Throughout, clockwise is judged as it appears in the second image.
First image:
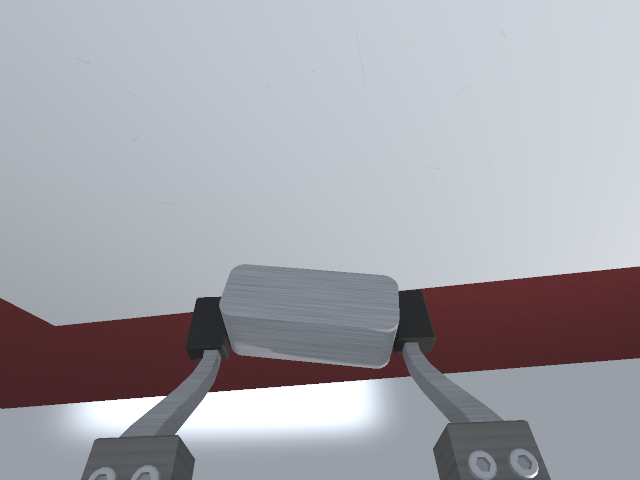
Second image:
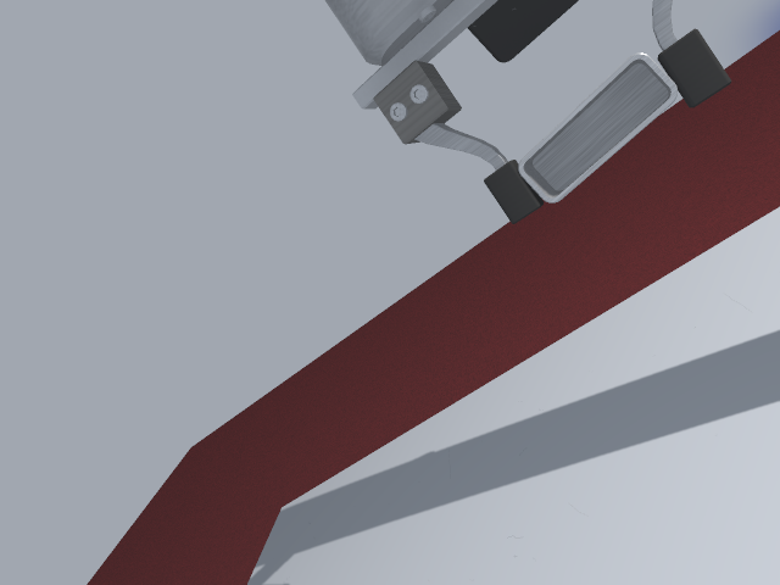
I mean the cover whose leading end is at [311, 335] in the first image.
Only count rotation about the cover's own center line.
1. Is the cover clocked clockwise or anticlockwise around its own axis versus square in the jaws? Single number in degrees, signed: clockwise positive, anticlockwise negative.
-8
